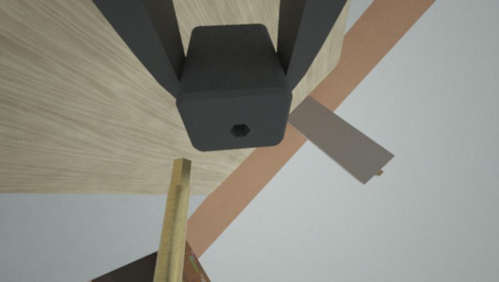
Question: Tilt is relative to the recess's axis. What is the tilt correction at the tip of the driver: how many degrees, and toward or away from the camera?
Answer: 3° away from the camera

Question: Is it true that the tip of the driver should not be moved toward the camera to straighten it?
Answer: Yes

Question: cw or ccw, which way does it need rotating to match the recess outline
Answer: cw

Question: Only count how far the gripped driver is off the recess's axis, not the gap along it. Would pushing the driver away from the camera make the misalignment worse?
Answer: Yes

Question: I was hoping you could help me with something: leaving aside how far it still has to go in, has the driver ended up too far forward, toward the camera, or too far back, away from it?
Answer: back

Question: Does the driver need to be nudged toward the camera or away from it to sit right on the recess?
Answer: Toward it

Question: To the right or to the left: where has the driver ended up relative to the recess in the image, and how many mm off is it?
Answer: To the left, 18.8 mm

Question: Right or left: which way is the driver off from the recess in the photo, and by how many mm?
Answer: Left, 18.8 mm
